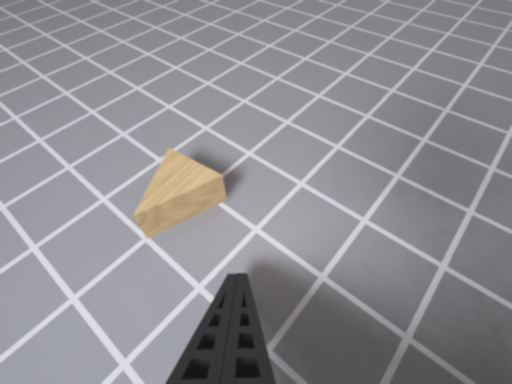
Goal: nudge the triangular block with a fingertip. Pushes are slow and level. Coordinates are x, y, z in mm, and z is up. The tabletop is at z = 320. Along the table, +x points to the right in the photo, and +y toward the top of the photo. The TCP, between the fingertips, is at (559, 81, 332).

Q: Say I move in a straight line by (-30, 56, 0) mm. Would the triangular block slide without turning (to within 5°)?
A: No

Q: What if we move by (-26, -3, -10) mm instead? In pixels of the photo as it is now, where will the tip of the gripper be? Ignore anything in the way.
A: (180, 304)

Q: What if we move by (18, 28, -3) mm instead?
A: (278, 232)

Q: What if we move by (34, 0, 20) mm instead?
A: (330, 266)
